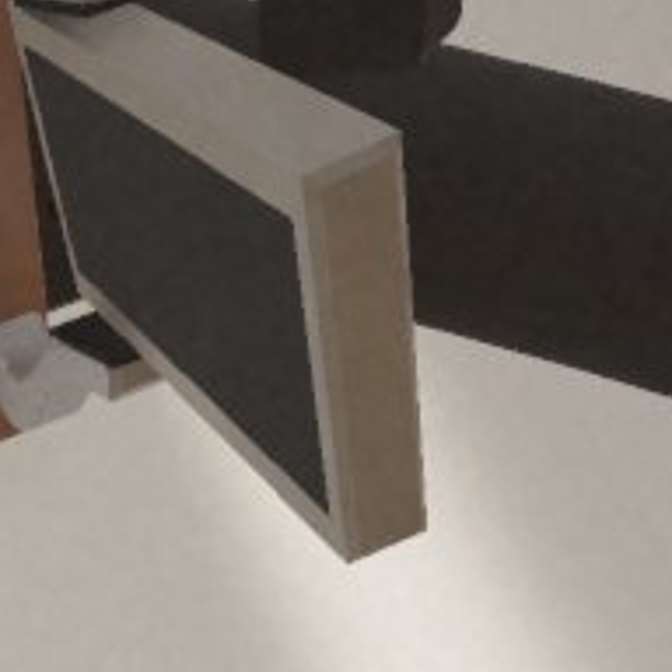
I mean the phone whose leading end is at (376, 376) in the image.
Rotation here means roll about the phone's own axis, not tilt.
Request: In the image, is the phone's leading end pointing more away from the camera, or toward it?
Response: toward

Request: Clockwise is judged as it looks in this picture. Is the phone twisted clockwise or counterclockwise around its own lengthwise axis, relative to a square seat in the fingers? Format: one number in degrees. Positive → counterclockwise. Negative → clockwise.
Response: 9
